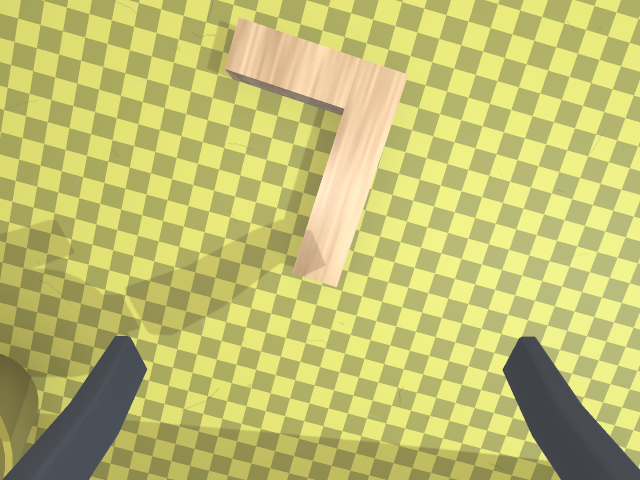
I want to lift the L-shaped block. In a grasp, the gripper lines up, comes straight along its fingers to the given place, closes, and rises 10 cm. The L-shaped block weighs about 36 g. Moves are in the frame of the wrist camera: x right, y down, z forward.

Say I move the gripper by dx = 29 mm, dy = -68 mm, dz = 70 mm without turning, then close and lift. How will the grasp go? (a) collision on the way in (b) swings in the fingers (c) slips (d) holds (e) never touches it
d

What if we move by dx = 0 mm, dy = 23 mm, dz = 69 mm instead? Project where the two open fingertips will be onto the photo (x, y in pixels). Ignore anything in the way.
(211, 357) and (434, 357)

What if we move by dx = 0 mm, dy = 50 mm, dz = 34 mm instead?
(184, 455) and (462, 456)

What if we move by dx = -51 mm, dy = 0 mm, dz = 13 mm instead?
(2, 341) and (330, 341)

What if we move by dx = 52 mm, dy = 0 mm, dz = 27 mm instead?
(320, 330) and (614, 330)
